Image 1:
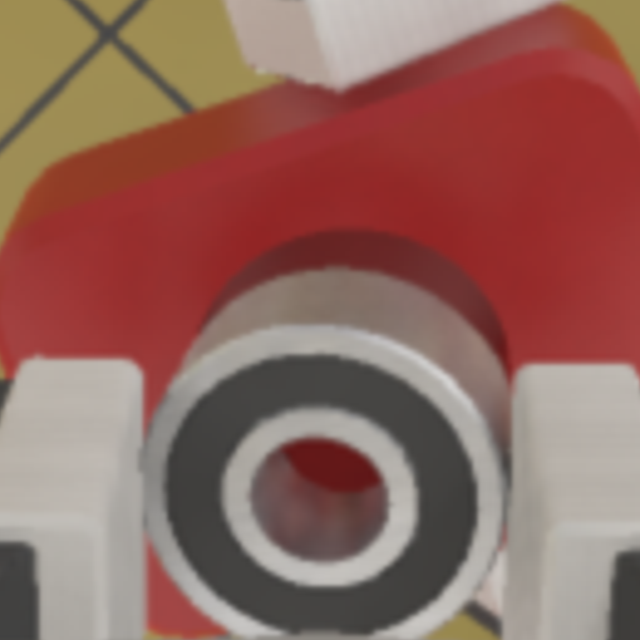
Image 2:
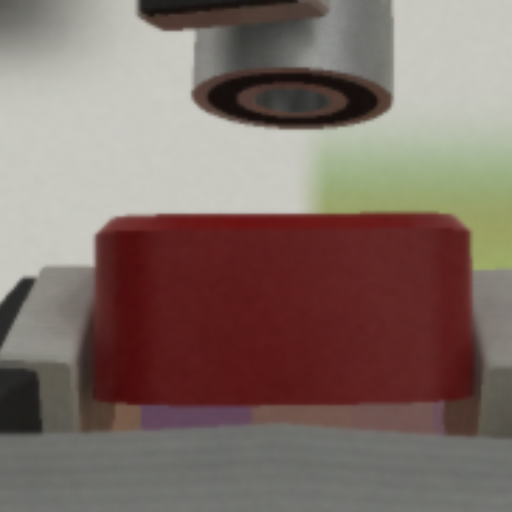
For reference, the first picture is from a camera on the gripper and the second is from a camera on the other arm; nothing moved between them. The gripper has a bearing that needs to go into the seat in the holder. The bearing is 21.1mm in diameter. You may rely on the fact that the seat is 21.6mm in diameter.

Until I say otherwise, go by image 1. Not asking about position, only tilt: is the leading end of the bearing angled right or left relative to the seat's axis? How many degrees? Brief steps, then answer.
Leading end at (343, 433)
10 mm back along its center line: (318, 503)
If it were straight, that would be at (343, 505)
The difference has a component of 25.2 px left
At about 17.89 px/mm, that's 25.2 / 17.89 = 1.4 mm
Its back end leans asin(1.4 / 10) = 8° that way, so its leading end points right
Final answer: 8° right
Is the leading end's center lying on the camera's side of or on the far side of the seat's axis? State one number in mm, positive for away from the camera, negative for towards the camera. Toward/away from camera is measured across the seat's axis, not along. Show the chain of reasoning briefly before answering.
Image 1: leading end at (343, 433), seat at (350, 380)
Image 2: leading end at (292, 100), seat at (271, 232)
Let g be the gap along the axis, d the offset away from image 1's camera, and s the offset to the right in image 1
s ≈ -0.5 mm
In image 1 it looks 3.2 mm out along the axis: 0.38 g + 0.92 d = 3.2
In image 2 it looks 13.7 mm out along the axis: 1.0 g - 0.02 d + 0.06 s = 13.7
Solving: g = 13.7 mm, d = -2.2 mm
Final answer: -2.2
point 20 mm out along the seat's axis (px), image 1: (351, 511)
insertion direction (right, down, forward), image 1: [0.06, -0.21, 0.98]
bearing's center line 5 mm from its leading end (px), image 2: (293, 55)
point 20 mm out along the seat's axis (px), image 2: (269, 43)
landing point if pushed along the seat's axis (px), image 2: (293, 232)
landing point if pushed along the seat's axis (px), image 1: (343, 349)
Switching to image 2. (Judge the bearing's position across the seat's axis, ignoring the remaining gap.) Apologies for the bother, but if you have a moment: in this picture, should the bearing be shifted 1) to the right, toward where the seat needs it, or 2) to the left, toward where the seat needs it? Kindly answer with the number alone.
2
